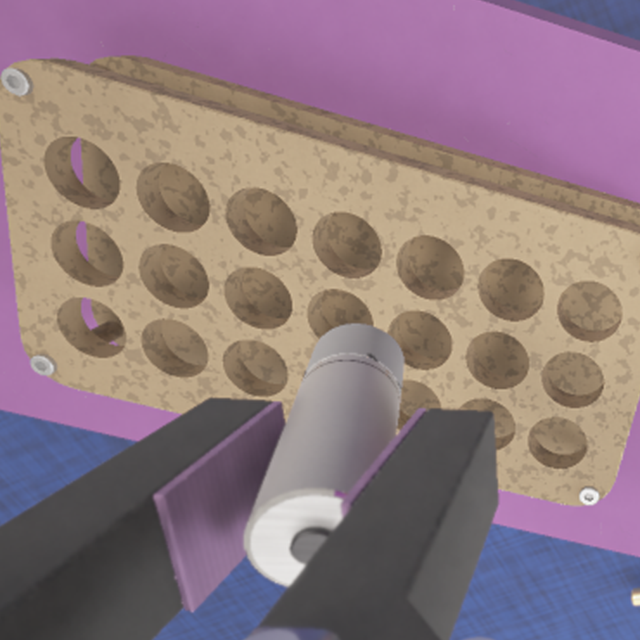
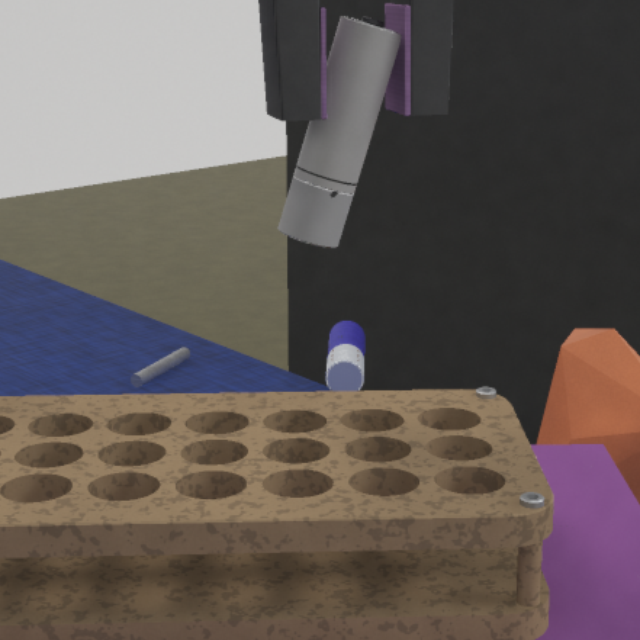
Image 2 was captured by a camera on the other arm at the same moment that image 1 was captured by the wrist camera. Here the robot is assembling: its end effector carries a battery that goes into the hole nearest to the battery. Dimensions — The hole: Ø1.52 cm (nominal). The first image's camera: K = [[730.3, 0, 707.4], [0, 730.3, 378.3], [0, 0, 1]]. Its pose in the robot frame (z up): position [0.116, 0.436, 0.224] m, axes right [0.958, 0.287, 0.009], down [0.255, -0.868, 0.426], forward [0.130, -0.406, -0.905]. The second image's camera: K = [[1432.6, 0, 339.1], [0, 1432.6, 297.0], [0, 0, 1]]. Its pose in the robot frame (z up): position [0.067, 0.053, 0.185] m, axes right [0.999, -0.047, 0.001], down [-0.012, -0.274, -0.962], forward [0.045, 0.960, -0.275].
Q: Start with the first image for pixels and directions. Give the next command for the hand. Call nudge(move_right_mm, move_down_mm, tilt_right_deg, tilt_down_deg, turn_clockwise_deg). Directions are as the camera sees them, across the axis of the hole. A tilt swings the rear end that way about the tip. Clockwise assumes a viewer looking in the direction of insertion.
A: nudge(-2.4, -3.0, -17, -2, 0)

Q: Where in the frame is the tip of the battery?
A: x=359, y=361

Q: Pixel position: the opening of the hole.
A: x=430, y=268

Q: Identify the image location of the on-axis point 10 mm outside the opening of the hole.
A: x=414, y=282

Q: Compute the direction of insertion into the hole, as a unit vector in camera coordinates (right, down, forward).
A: [-0.01, -0.43, 0.90]

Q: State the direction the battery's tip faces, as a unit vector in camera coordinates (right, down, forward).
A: [-0.30, -0.43, 0.85]

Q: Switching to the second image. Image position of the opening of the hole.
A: x=294, y=421

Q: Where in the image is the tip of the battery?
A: x=307, y=238

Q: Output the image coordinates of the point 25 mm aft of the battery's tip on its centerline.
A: x=339, y=133

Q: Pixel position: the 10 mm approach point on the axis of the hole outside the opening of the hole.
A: x=294, y=381

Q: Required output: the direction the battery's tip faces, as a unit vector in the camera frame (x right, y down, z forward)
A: [-0.29, 0.94, 0.20]

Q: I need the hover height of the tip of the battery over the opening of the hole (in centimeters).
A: 4.52

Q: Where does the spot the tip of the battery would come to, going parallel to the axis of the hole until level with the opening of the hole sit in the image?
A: x=308, y=424

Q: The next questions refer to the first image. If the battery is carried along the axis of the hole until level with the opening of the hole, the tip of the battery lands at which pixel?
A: x=443, y=281
